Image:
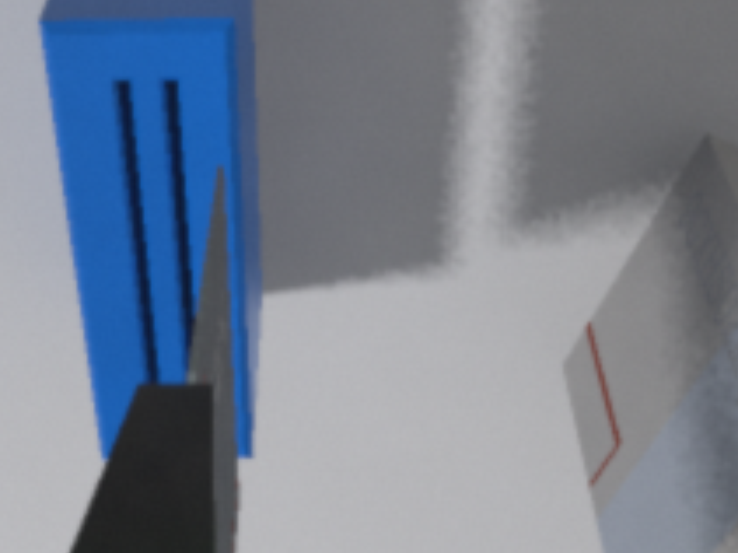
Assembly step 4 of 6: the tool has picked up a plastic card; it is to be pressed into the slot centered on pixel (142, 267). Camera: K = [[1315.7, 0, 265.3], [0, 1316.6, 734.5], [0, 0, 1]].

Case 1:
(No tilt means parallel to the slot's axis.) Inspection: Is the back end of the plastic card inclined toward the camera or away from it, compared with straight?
The back end is inclined 3° toward the camera.

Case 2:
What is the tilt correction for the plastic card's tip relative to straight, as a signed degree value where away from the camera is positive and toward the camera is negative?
-3°

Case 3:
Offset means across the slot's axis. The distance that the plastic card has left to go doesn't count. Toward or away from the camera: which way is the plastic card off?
Away from the camera

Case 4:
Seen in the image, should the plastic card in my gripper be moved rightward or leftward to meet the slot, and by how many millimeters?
Leftward, 14.8 mm
